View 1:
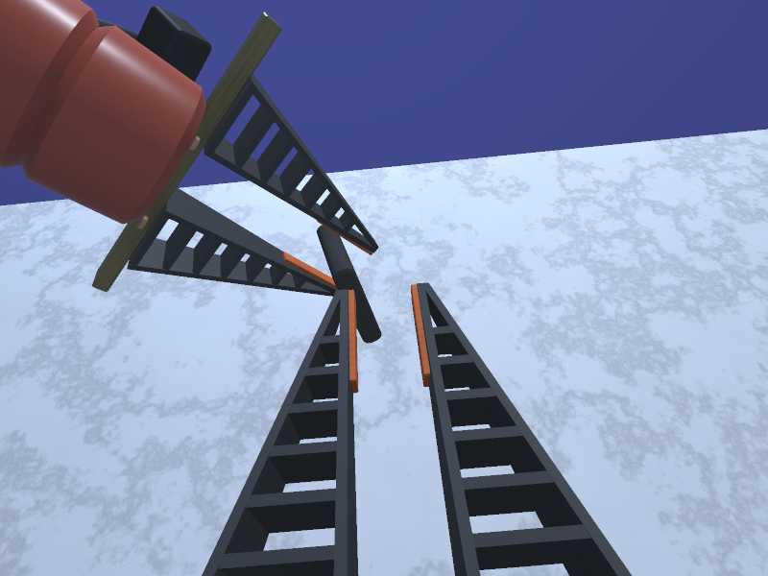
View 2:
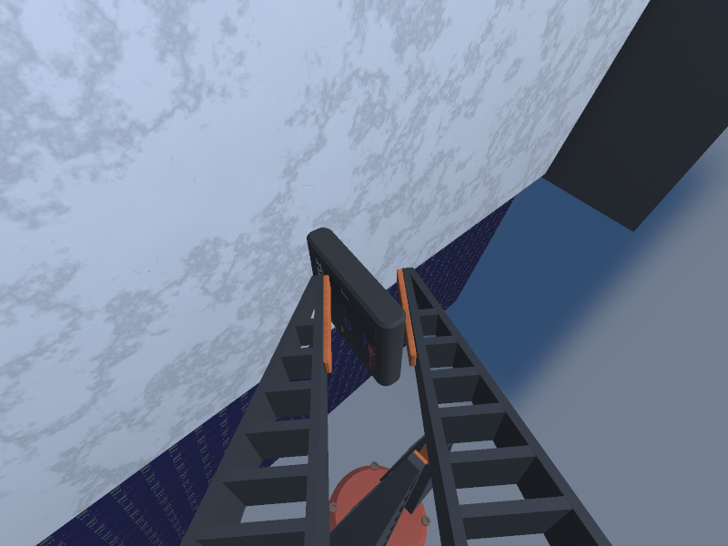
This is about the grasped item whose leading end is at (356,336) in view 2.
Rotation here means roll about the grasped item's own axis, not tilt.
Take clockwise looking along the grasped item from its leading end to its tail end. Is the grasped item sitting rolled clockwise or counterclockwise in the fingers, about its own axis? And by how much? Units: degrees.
30 degrees clockwise

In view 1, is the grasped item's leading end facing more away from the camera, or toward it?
Toward

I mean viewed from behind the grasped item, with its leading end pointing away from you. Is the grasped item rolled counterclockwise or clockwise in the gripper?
Counterclockwise

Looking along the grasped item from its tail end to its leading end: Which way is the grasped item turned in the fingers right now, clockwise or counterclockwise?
Counterclockwise
